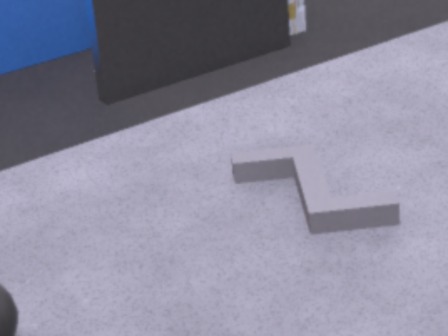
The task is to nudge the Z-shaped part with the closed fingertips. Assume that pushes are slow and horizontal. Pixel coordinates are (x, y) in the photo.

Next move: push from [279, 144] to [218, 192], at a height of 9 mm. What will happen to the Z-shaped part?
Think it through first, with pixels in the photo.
In the photo, it goes mostly left.
The center of mass is at [312, 187].
The push's line passes above the center of mass.
Pushing left, above the center of mass, turns it counterclockwise.
Answer: It slides, and turns counterclockwise by about 35° (seen from above).
